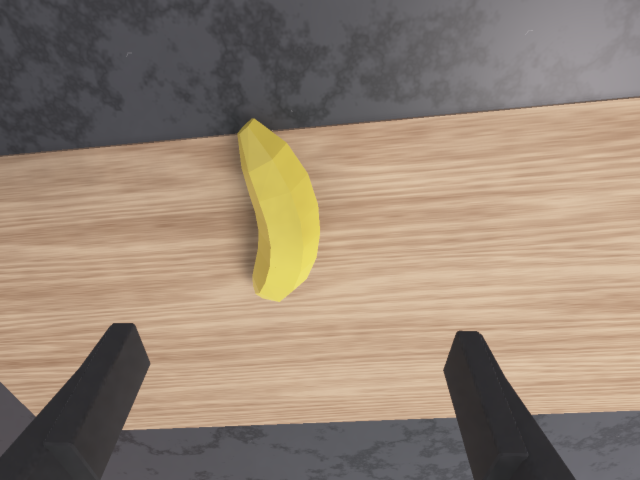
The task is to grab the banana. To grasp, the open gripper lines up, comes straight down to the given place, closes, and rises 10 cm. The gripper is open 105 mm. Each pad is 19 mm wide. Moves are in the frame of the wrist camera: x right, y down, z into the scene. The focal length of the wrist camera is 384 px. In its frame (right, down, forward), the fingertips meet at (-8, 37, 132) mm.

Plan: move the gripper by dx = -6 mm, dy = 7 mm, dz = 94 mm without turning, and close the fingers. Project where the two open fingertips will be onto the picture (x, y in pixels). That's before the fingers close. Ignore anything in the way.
(206, 313) and (384, 317)

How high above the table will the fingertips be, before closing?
16 mm

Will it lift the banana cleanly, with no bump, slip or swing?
No.

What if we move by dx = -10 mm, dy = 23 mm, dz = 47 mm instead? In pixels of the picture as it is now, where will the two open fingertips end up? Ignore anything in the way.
(169, 365) and (394, 370)

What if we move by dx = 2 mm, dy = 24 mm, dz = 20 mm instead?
(171, 390) and (436, 396)

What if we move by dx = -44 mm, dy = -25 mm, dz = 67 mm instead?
(118, 261) and (320, 266)

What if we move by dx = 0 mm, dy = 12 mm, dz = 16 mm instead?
(162, 364) and (435, 370)
